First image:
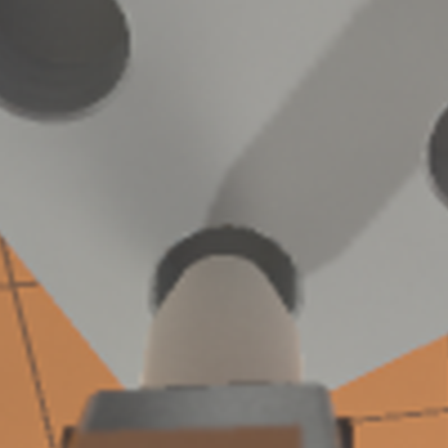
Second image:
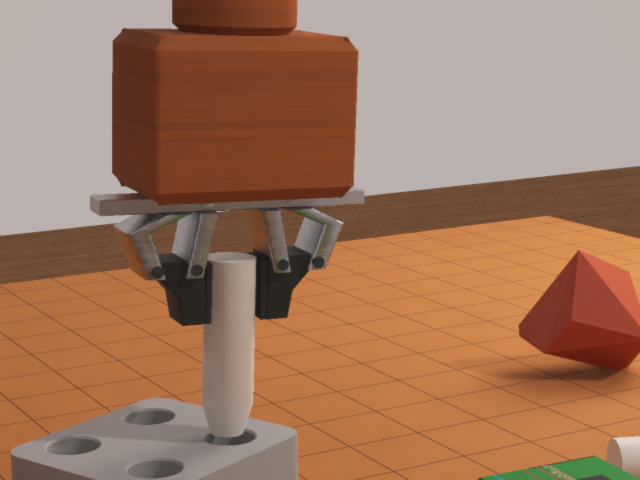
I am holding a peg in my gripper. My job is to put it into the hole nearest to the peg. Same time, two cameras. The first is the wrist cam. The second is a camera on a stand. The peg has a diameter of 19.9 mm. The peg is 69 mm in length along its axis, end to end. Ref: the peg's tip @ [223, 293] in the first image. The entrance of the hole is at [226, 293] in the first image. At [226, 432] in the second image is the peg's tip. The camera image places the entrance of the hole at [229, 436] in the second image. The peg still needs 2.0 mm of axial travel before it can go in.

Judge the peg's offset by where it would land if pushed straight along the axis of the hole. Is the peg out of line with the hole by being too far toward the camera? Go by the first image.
Yes
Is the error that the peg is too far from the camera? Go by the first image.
No
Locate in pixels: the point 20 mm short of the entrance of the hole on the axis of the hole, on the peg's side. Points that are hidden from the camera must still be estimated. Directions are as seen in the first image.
[226, 379]
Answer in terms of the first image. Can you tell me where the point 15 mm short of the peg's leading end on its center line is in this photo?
[223, 361]
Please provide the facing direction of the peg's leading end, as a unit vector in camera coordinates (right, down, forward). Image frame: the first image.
[-0.08, -0.53, 0.84]
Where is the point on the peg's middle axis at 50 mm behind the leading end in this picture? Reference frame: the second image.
[229, 307]
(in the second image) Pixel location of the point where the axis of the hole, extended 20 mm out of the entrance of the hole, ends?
[228, 387]
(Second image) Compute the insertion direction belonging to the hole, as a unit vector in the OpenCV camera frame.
[0.01, 0.98, 0.20]
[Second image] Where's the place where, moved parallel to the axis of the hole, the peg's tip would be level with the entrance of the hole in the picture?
[226, 437]
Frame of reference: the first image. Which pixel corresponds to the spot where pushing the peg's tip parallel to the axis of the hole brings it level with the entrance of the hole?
[223, 286]
